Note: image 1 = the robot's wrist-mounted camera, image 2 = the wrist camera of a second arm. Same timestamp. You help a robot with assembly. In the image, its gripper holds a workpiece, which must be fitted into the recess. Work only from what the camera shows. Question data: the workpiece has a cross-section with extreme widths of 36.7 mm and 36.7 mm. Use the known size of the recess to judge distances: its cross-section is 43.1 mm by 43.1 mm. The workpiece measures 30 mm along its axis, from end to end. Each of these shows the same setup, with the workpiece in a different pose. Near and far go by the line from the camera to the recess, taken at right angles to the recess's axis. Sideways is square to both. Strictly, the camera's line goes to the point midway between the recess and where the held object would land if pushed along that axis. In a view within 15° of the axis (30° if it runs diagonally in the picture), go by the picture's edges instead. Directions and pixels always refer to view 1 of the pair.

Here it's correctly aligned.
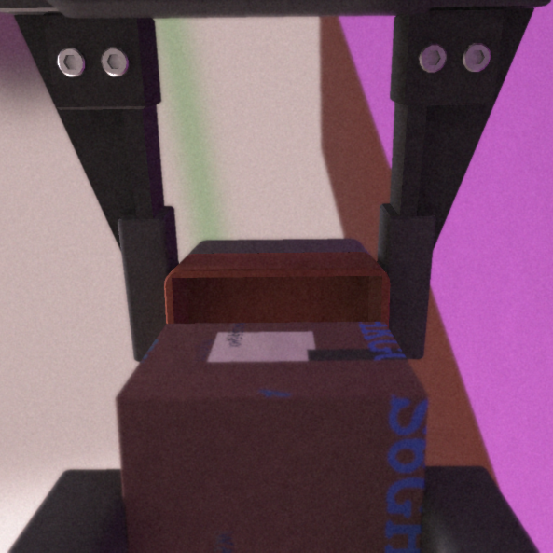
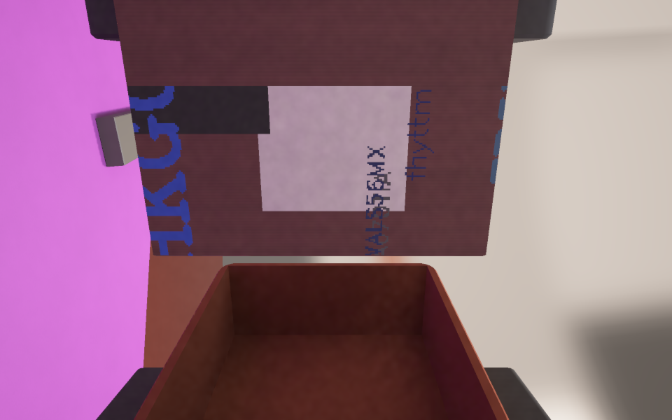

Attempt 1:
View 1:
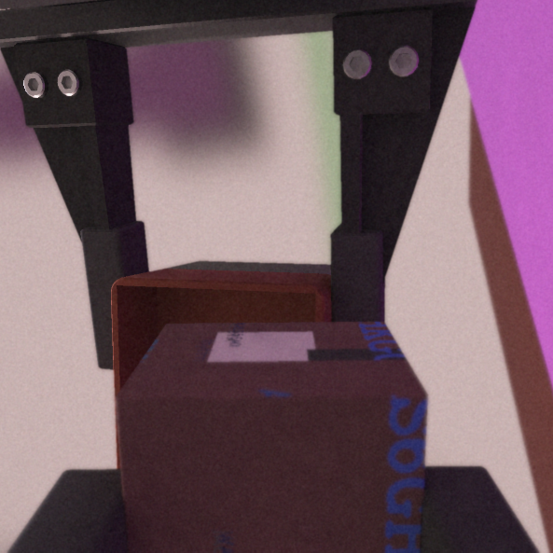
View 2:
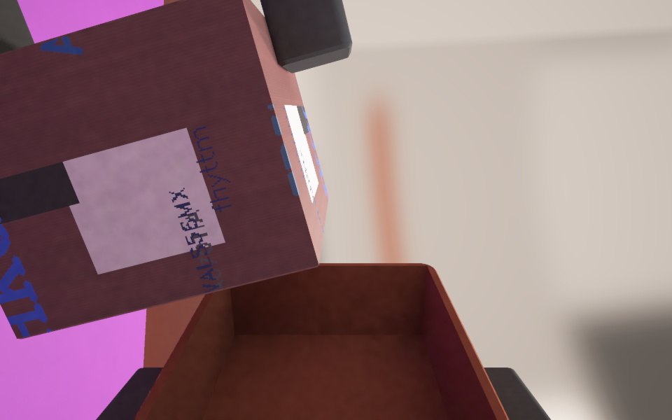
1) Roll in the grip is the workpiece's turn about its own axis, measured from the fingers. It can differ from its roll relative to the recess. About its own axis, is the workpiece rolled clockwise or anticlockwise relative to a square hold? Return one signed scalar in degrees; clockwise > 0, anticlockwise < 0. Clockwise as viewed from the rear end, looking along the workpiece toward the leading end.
0
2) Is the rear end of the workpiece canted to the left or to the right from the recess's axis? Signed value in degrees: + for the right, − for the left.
15
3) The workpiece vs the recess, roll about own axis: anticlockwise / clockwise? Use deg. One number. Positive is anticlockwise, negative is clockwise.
0
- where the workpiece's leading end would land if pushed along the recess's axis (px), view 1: (295, 397)

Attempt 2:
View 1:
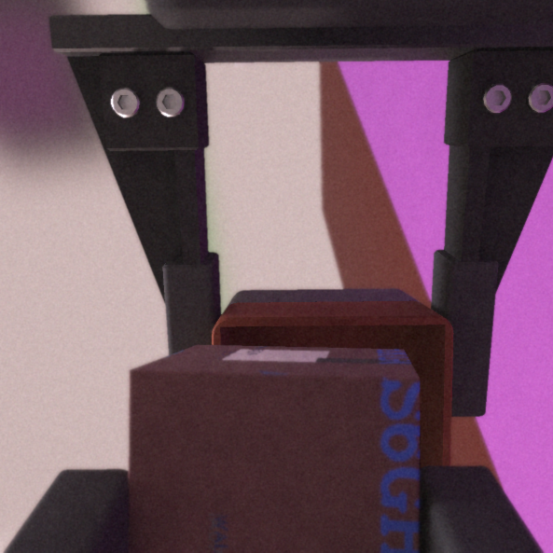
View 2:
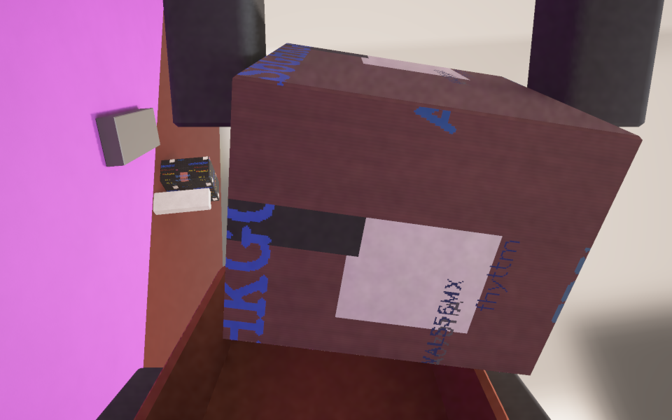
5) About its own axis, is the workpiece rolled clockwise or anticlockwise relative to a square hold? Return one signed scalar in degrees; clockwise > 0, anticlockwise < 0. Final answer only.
1
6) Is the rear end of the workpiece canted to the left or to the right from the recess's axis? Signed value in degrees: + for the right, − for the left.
-7
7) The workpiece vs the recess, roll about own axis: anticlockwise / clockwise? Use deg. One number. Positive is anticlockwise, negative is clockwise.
0
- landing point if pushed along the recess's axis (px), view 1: (296, 428)

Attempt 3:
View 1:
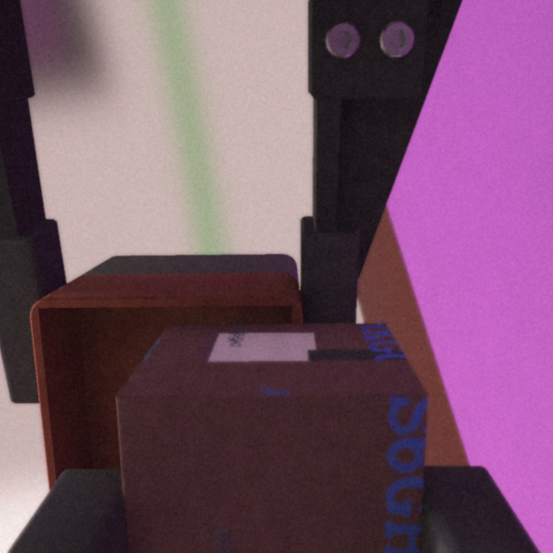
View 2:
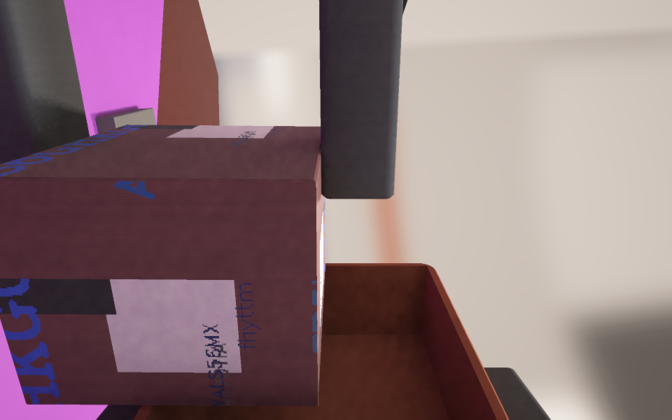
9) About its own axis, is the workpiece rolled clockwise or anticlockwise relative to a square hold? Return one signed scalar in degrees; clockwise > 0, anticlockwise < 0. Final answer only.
0
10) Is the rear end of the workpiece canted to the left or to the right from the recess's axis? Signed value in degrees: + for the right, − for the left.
-1
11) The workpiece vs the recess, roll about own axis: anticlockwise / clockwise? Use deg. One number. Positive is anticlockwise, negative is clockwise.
0
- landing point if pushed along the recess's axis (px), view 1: (278, 422)

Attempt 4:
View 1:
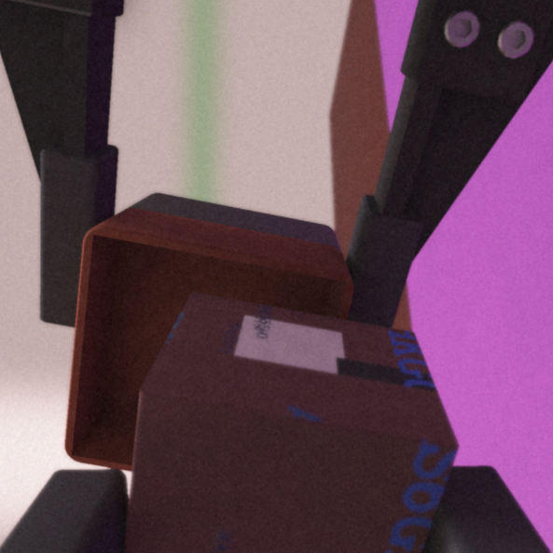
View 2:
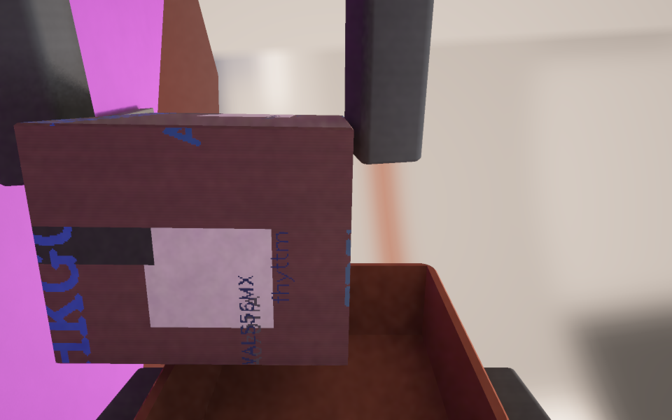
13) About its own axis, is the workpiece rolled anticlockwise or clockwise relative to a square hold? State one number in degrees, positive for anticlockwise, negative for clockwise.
-11
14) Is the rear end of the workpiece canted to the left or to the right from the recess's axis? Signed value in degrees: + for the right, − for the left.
-1
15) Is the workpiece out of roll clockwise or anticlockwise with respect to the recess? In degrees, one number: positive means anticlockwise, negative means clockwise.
1
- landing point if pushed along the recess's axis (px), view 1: (283, 395)

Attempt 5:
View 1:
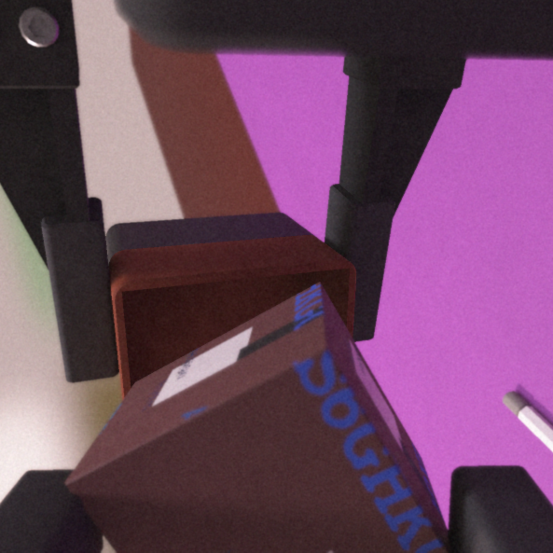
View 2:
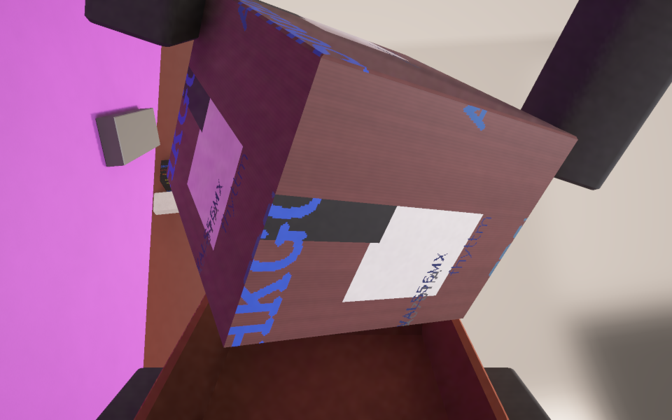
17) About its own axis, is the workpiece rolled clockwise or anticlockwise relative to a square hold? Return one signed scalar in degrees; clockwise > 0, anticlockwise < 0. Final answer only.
-29
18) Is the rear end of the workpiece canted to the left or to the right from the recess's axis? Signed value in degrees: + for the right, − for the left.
-16
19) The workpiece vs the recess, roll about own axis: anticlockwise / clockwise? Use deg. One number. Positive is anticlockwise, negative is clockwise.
30
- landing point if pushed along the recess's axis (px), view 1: (257, 378)
